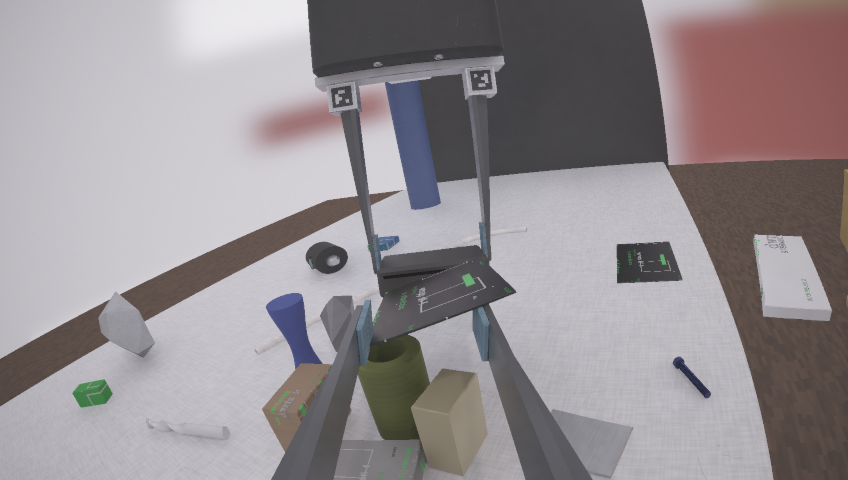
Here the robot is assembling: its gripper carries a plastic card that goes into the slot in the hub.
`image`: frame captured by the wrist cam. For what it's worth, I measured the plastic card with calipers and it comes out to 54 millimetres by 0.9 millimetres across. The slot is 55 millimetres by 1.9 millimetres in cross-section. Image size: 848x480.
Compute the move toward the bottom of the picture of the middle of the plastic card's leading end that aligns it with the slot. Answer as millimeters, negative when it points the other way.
0.0
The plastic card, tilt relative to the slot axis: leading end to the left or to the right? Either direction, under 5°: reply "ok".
ok
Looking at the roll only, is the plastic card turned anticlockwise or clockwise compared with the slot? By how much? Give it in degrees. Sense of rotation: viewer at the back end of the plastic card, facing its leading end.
Anticlockwise, 14°
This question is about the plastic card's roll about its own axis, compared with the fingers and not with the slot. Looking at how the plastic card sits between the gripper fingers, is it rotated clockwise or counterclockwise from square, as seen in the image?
Counterclockwise
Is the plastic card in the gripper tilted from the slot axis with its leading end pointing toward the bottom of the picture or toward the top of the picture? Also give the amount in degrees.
Down, 5°
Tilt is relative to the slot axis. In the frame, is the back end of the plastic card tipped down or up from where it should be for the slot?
up
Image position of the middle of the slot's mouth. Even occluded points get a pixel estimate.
(432, 272)
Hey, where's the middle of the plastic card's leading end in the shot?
(432, 275)
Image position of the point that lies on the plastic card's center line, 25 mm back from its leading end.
(433, 284)
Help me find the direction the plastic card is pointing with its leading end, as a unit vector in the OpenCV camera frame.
[0.00, -0.09, 1.00]
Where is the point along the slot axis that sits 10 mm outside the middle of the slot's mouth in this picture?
(433, 276)
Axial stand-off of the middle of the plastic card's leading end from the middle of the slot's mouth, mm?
Can't tell exactly from nearly end-on: probably 0 to 19 mm. A side view would settle it.
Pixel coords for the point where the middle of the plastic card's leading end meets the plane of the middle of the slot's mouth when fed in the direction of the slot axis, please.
(432, 272)
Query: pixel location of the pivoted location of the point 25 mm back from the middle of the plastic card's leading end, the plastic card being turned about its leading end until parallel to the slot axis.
(434, 288)
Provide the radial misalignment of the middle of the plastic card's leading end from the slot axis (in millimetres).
0.1 mm
